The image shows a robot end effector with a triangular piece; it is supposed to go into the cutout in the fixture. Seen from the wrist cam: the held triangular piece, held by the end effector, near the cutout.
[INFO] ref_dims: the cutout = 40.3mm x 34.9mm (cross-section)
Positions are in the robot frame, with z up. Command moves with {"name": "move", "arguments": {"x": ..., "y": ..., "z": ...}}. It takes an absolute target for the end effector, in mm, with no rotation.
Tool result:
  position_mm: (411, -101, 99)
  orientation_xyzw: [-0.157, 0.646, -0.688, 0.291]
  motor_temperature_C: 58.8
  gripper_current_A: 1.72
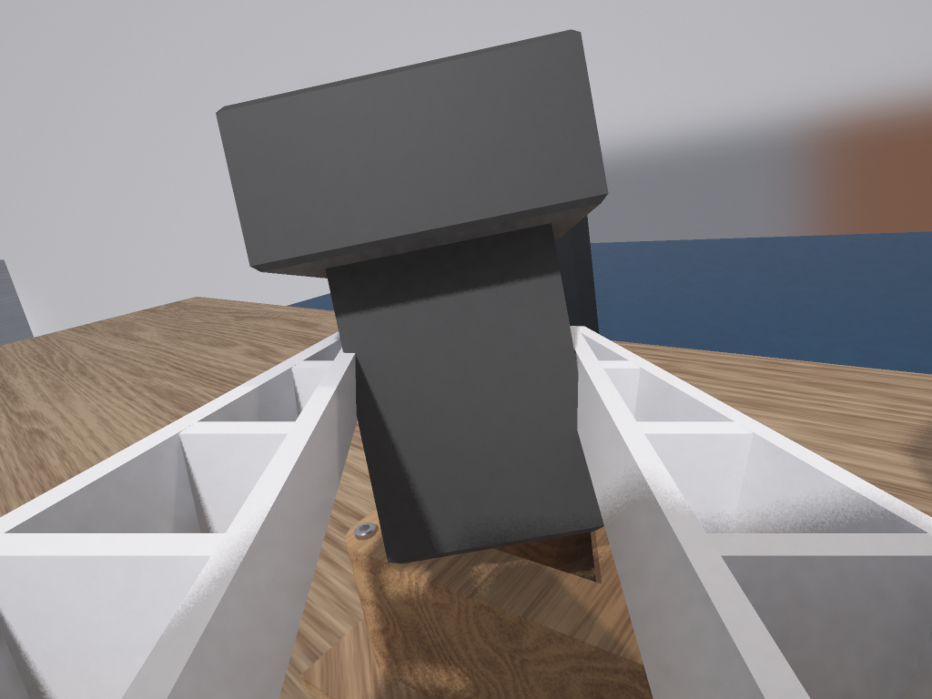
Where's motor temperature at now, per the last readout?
58.8 C
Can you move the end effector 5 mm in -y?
{"name": "move", "arguments": {"x": 411, "y": -106, "z": 99}}
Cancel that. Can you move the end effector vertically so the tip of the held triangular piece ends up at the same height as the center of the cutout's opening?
{"name": "move", "arguments": {"x": 411, "y": -101, "z": 89}}
